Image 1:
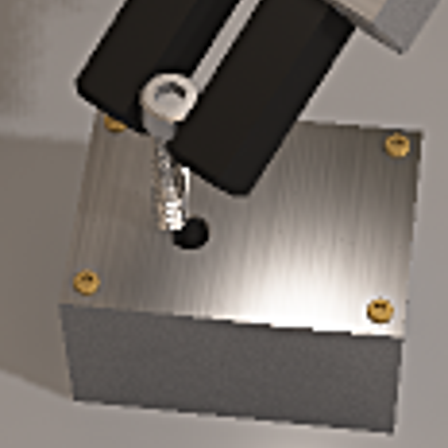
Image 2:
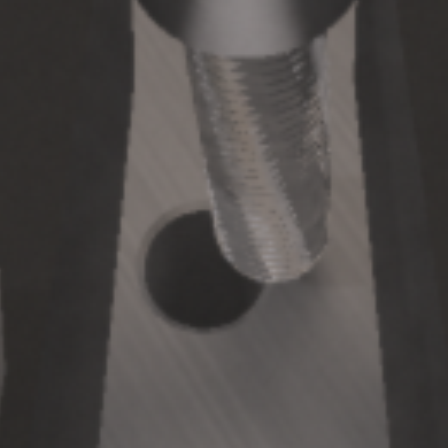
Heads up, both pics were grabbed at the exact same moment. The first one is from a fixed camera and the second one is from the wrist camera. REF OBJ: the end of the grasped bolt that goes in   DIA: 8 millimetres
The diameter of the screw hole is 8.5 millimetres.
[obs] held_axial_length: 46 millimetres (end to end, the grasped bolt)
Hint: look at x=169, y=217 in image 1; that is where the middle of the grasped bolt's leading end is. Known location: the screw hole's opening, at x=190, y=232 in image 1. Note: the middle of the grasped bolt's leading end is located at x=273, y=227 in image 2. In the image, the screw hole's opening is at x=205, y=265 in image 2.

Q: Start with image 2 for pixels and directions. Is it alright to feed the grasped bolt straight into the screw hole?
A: No. Swing the grasped bolt's top 3 degrees to the right, pivoting on its bottom. Shift the grasped bolt 5 mm to the left and 1 mm nearer to the camera. Then slide it straight in.
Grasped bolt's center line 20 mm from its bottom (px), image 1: x=170, y=166
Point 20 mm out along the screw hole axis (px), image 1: x=186, y=180
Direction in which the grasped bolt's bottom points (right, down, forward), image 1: [0.00, 0.52, 0.86]
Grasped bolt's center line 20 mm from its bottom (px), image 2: x=261, y=101
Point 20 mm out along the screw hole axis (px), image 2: x=199, y=143
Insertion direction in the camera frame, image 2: [0.00, 0.57, 0.82]
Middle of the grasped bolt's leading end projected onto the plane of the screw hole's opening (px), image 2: x=272, y=245
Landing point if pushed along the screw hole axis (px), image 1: x=170, y=225
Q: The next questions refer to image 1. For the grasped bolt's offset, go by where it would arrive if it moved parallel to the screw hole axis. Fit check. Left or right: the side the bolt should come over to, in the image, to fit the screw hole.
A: Right
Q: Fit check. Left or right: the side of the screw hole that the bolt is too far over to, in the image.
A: Left
